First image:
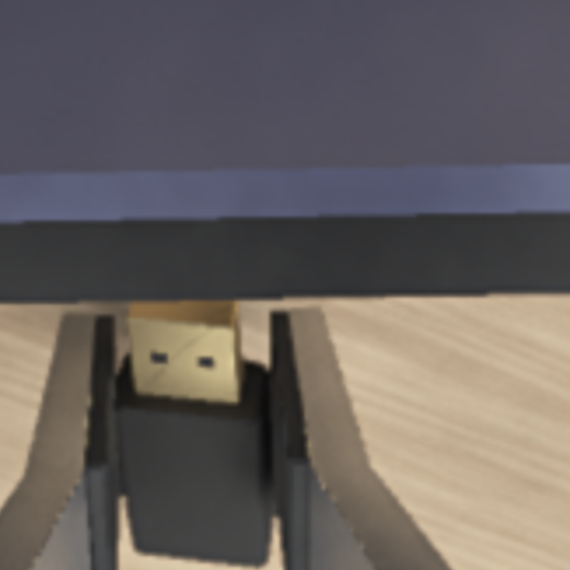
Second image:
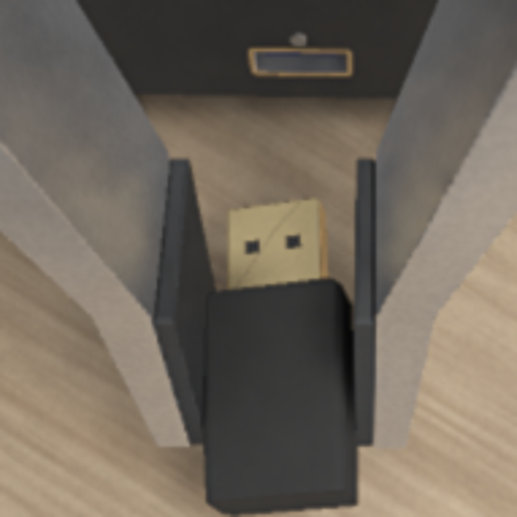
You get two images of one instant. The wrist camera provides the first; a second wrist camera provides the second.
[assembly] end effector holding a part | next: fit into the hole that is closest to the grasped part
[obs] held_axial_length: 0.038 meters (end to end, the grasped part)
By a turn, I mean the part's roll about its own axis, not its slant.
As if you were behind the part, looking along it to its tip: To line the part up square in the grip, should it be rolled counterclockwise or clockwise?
Clockwise
